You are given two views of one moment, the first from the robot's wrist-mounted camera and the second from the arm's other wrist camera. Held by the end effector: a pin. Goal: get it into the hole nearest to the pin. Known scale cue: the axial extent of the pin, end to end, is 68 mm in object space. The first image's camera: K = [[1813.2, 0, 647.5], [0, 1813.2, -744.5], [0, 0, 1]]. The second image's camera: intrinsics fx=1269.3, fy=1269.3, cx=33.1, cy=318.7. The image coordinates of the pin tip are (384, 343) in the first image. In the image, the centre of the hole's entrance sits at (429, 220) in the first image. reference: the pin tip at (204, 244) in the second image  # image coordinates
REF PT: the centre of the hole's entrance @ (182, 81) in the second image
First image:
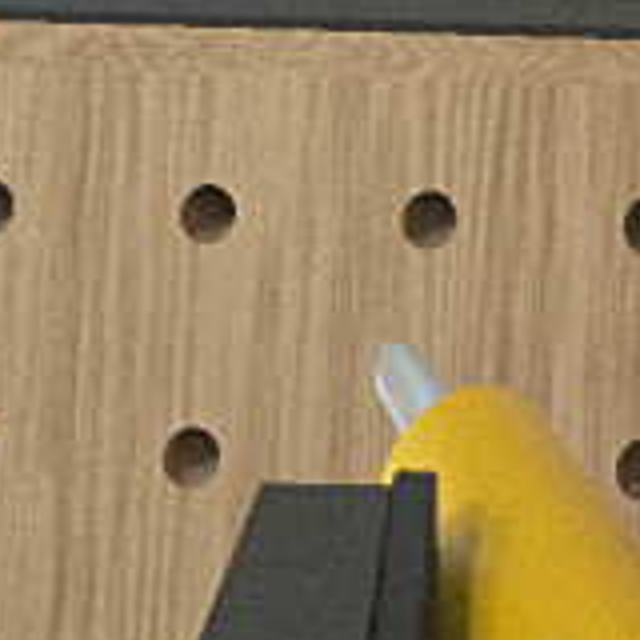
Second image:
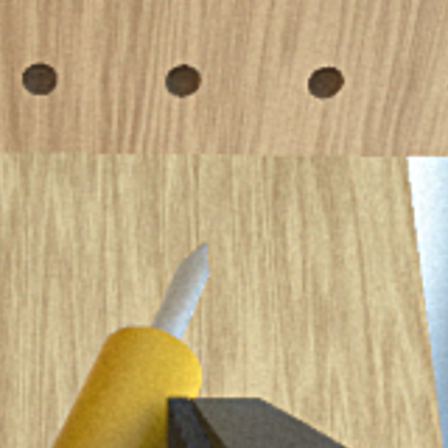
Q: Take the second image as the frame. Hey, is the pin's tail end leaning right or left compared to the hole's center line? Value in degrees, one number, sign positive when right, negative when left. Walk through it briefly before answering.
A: Tip at (204, 244)
30 mm back along its center line: (132, 408)
If it were straight, that would be at (235, 416)
The difference has a component of 100.3 px left
At about 9.88 px/mm, that's 100.3 / 9.88 = 10.2 mm
Its tail end leans asin(10.2 / 30) = 20° that way, so its tip points right
Final answer: -20

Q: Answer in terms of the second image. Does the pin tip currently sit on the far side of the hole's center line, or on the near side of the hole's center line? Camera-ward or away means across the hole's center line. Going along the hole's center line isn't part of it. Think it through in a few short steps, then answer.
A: The second image: tip at (204, 244), hole at (182, 81)
The first image: tip at (384, 343), hole at (429, 220)
Let g be the gap along the axis, d the offset away from the second image's camera, and s the offset to the right in the second image
s ≈ -1.1 mm
In the second image it looks 19.4 mm out along the axis: 0.48 g + 0.88 d + 0.01 s = 19.4
In the first image it looks 8.2 mm out along the axis: 0.32 g - 0.82 d + 0.47 s = 8.2
Solving: g = 34.9 mm, d = 3.0 mm
Final answer: Far side

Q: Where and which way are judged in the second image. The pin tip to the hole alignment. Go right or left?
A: Right

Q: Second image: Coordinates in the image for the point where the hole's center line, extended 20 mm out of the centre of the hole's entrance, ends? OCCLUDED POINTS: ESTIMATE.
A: (197, 156)

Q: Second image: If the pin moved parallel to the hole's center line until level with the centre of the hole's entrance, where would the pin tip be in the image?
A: (178, 101)

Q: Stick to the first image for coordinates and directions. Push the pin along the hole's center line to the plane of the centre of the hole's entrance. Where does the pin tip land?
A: (435, 183)
